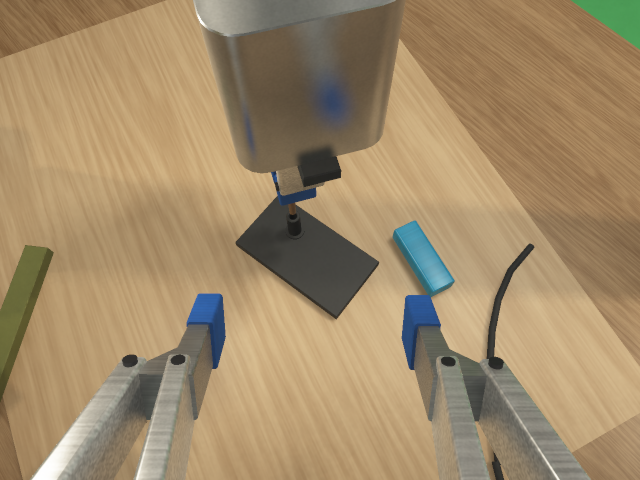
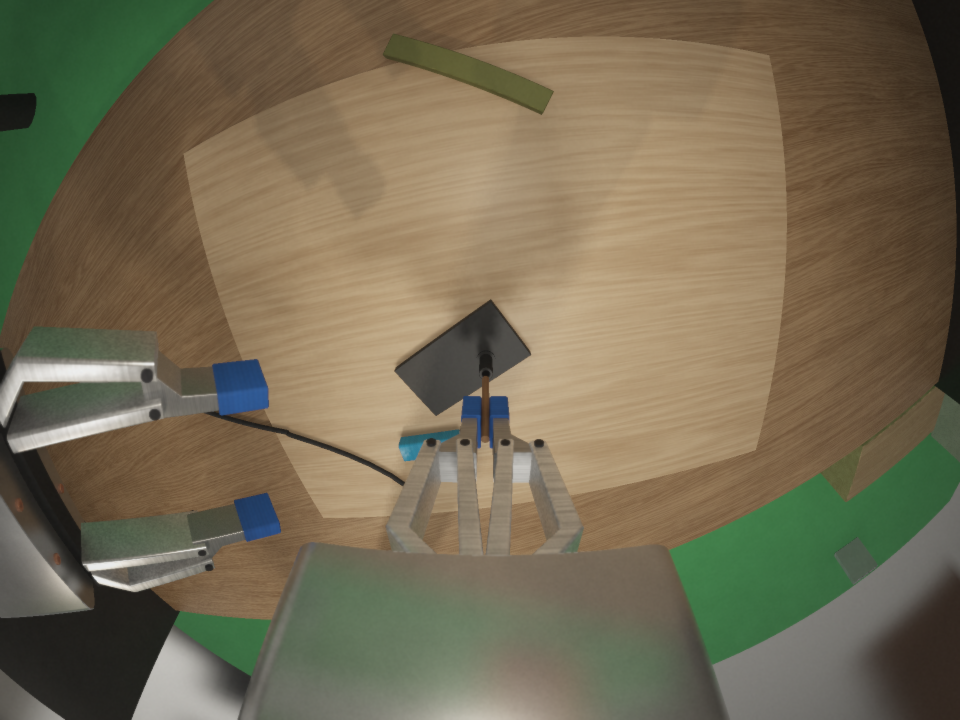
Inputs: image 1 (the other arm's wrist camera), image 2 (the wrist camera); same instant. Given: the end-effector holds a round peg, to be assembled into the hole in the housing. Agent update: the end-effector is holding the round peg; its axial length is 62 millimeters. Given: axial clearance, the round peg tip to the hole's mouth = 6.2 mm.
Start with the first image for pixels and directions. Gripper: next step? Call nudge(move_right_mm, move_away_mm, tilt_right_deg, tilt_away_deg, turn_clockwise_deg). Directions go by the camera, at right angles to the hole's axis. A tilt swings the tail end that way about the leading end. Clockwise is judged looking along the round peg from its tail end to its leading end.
nudge(-0.2, 0.2, 0, 0, 0)
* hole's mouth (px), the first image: (293, 215)
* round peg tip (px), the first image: (292, 211)
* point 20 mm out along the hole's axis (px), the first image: (291, 201)
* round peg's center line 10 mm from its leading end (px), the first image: (291, 204)
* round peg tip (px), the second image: (485, 378)
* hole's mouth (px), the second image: (485, 374)
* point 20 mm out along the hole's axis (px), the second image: (485, 389)
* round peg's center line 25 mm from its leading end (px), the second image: (485, 399)
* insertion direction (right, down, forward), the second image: [-0.01, -0.42, 0.91]
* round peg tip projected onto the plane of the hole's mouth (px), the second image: (485, 374)
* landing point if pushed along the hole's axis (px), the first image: (293, 216)
